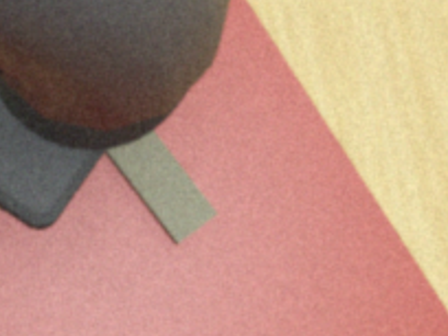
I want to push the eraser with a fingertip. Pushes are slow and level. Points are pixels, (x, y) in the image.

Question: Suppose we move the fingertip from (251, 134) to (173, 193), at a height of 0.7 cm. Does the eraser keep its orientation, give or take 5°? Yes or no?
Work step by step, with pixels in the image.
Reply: In the image, it goes mostly left.
The center of mass is at (158, 180).
The push's line passes below the center of mass.
Pushing left, below the center of mass, turns it clockwise.
Answer: No
